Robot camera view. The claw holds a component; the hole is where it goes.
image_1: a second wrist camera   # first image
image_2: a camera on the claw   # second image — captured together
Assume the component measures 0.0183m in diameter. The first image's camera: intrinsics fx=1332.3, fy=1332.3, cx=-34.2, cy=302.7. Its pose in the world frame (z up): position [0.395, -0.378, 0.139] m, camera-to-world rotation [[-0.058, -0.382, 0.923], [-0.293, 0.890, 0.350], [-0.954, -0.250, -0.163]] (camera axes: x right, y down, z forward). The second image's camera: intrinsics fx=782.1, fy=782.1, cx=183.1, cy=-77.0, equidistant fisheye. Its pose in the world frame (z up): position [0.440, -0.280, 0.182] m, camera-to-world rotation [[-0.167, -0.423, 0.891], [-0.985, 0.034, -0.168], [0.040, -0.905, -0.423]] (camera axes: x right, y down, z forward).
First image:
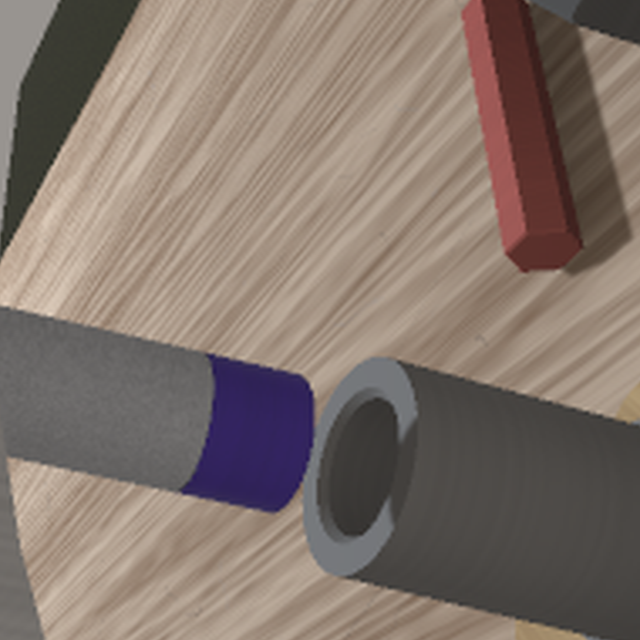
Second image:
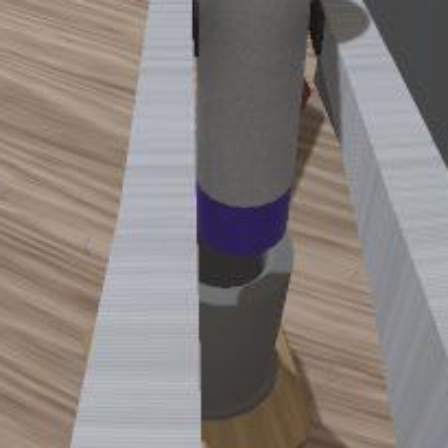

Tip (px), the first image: [285, 443]
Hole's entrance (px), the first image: [355, 464]
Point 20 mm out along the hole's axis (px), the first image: [217, 429]
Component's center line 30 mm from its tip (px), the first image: [63, 394]
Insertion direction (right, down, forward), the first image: [0.95, 0.25, 0.16]
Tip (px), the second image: [241, 222]
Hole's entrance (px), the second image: [223, 250]
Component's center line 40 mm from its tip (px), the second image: [251, 58]
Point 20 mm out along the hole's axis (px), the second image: [231, 184]
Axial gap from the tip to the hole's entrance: 0.012 m
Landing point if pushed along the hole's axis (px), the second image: [236, 260]
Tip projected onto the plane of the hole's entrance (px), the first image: [370, 465]
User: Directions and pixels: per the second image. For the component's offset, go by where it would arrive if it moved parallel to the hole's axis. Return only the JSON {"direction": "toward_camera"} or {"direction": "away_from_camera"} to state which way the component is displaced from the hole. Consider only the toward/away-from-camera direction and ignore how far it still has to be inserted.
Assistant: {"direction": "toward_camera"}
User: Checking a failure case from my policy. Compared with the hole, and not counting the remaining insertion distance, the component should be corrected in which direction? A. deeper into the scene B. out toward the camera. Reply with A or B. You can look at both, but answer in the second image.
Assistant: A
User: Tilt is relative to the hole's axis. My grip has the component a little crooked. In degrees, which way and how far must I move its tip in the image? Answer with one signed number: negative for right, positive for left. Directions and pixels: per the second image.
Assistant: 2°
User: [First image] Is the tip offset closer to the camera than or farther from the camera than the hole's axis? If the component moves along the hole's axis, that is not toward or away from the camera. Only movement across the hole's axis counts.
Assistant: Closer
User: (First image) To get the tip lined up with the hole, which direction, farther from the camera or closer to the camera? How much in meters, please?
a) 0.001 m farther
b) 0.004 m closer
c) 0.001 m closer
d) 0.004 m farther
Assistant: d
